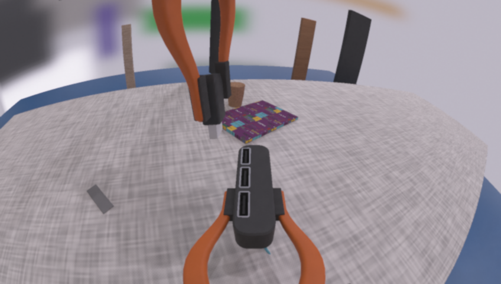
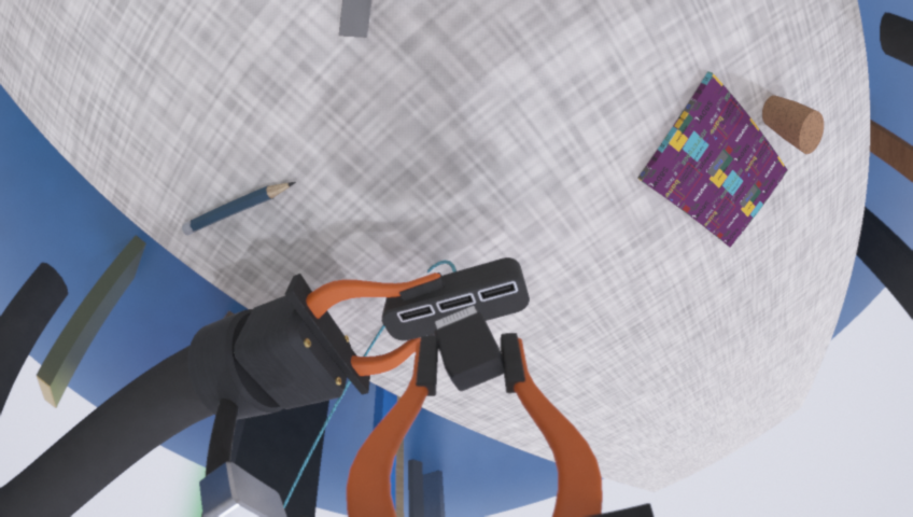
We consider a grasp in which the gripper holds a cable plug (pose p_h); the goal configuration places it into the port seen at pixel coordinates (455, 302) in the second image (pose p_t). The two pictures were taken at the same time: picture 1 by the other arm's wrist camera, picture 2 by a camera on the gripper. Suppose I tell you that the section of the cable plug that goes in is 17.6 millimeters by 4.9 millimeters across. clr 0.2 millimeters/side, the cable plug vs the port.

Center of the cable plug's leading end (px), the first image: (216,133)
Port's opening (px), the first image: (244,176)
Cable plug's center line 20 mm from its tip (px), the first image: (212,102)
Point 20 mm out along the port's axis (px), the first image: (243,154)
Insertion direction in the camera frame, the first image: [0.02, 0.80, 0.59]
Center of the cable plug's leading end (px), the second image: (456,317)
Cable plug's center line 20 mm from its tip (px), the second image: (467,346)
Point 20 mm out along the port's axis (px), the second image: (456,329)
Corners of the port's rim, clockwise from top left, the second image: (438,303), (470,294), (473,302), (441,310)
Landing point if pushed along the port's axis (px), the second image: (455,275)
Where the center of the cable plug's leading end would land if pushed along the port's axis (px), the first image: (221,171)

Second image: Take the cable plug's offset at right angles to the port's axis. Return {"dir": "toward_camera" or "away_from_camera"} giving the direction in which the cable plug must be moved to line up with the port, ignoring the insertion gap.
{"dir": "away_from_camera"}

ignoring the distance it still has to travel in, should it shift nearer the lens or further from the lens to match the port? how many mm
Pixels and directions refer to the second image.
further from the lens, 17.7 mm

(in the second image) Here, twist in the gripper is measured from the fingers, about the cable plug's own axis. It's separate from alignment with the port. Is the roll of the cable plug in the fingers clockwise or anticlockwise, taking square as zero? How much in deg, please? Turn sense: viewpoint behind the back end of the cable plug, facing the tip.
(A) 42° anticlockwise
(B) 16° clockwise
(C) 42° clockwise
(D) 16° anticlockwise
D

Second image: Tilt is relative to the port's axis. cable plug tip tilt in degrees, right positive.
-12

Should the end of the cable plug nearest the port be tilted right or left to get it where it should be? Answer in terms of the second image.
right

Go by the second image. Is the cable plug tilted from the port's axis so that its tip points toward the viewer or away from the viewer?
Away

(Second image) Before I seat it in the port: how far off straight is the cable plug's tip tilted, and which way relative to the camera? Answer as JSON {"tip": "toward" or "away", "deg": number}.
{"tip": "away", "deg": 7}
